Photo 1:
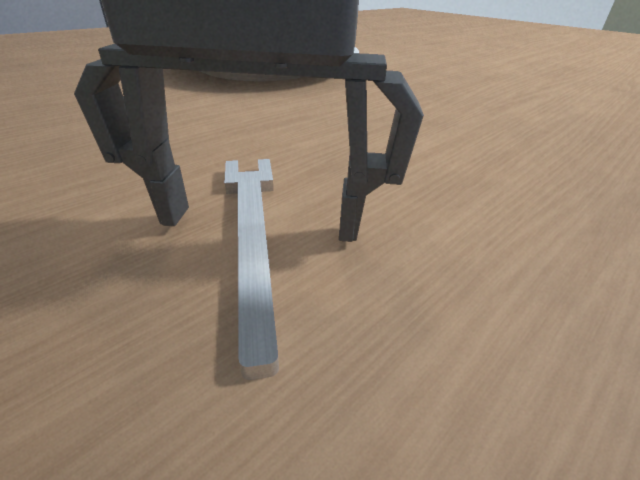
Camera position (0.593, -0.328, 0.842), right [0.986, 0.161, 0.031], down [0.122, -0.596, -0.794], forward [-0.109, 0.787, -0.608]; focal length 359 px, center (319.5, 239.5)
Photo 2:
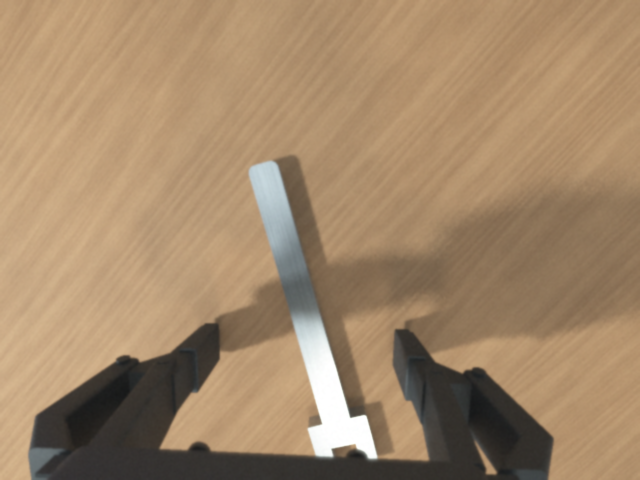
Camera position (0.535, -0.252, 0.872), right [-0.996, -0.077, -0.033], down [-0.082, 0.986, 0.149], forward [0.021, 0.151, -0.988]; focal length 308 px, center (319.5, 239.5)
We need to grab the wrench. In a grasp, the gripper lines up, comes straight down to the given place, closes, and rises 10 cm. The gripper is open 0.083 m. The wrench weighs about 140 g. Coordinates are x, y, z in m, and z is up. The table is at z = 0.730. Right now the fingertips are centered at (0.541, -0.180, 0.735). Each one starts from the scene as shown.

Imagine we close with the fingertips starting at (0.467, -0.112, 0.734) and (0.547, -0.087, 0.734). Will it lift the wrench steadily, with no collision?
No

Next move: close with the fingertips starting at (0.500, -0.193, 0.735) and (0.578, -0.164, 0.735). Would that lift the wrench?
Yes.

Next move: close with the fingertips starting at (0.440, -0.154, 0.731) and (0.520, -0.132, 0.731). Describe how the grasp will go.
A finger hits the wrench on the way in.
